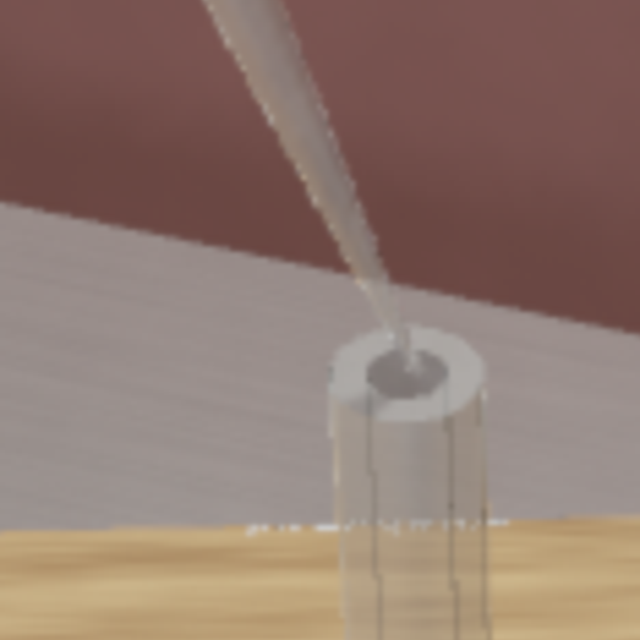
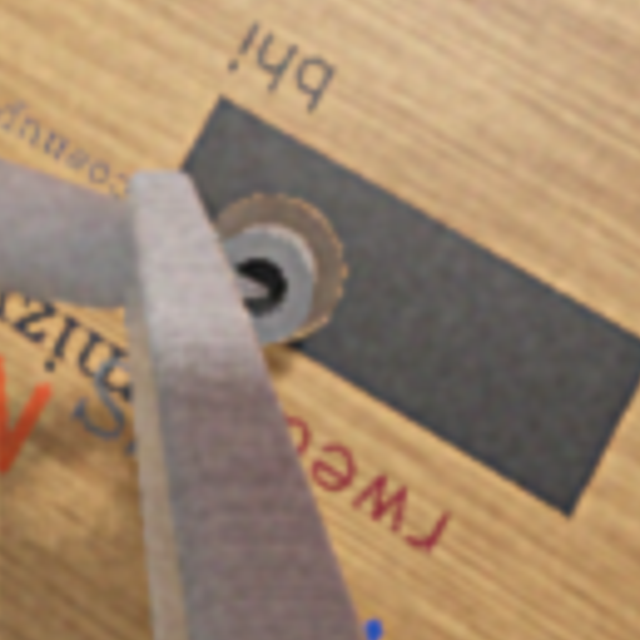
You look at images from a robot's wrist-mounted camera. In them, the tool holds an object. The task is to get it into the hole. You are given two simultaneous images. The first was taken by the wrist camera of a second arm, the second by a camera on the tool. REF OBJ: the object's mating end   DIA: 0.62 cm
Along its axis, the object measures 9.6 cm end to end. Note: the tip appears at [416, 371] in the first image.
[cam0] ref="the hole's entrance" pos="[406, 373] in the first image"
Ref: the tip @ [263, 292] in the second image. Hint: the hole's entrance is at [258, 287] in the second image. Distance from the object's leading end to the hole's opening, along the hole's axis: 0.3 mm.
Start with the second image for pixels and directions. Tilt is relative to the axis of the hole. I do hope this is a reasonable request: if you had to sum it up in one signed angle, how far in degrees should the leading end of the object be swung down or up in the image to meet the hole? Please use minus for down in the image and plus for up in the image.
+7°
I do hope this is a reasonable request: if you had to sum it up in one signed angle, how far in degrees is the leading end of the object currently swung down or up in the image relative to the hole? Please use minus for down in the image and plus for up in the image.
-7°
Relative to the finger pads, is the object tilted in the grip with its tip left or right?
Right
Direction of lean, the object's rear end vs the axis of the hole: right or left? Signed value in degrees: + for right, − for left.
-16
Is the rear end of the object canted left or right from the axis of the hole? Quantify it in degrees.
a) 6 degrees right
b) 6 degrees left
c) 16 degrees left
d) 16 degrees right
c
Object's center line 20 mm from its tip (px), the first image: [333, 193]
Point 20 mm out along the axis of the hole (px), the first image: [398, 179]
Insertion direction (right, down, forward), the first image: [-0.02, 0.76, 0.65]
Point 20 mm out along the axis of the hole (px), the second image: [252, 296]
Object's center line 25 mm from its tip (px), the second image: [190, 273]
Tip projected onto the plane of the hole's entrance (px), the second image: [263, 292]
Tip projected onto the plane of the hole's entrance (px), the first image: [416, 374]
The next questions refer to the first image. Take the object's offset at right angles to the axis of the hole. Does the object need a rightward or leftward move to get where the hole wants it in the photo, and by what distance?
Leftward, 0.8 mm
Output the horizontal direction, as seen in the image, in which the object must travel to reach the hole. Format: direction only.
left
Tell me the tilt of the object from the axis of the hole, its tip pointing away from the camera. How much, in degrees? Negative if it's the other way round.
2
